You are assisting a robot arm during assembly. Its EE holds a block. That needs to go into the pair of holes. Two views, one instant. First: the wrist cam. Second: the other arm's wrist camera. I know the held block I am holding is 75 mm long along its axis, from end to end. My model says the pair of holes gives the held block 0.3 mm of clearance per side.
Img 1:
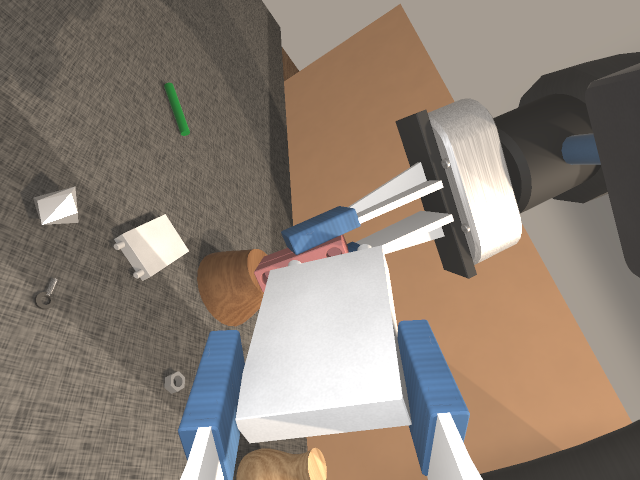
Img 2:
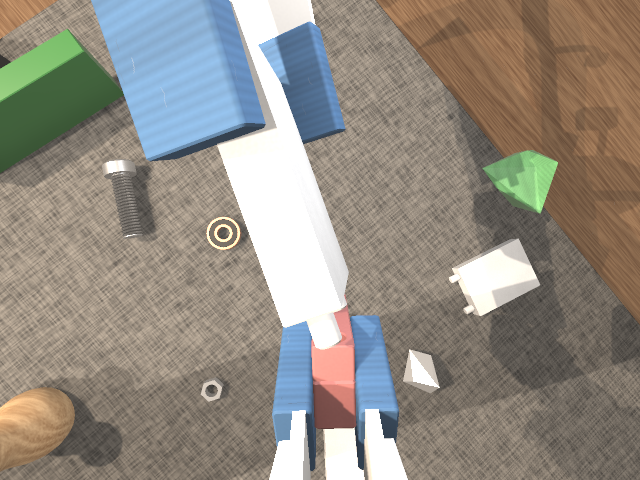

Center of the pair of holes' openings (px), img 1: [301, 267]
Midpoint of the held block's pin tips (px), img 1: [329, 257]
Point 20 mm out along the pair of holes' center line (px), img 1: [296, 283]
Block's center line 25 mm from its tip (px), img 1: [327, 296]
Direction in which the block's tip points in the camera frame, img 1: [0.06, -0.56, 0.82]
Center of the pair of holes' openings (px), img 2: [331, 314]
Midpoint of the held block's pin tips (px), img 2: [334, 324]
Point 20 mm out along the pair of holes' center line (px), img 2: [329, 251]
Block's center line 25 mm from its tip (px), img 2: [303, 237]
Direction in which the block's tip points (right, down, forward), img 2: [0.34, 0.94, 0.02]
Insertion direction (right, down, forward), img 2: [0.04, 0.98, 0.17]
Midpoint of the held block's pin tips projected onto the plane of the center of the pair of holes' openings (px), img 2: [334, 333]
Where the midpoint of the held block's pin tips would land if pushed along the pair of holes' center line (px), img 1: [329, 255]
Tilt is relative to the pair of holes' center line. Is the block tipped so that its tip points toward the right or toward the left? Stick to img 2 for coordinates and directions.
Its tip points toward the right.
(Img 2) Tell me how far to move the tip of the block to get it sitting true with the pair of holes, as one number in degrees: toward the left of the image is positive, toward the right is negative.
17.9°
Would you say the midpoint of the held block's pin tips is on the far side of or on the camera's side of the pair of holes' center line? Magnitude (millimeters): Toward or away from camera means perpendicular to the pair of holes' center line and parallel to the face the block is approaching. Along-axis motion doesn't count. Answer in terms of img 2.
14.1 mm to the camera's side
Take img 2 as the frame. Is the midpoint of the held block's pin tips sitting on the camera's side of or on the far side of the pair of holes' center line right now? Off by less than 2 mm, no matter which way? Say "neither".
Camera's side
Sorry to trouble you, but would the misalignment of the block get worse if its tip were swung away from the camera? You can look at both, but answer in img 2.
No
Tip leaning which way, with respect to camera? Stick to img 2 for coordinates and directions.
Toward the camera.
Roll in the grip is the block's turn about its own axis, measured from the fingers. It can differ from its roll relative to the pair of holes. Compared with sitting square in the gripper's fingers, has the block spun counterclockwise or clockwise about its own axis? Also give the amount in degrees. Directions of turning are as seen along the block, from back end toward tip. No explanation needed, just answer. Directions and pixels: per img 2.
16.4° counterclockwise
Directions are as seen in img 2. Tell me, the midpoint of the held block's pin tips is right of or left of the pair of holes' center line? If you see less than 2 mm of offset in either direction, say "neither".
neither
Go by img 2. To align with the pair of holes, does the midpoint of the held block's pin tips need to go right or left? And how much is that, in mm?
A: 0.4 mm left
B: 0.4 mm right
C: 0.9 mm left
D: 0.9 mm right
C
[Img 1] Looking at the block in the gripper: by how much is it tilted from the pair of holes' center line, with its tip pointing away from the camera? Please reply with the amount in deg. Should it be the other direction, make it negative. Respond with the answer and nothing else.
-19.4
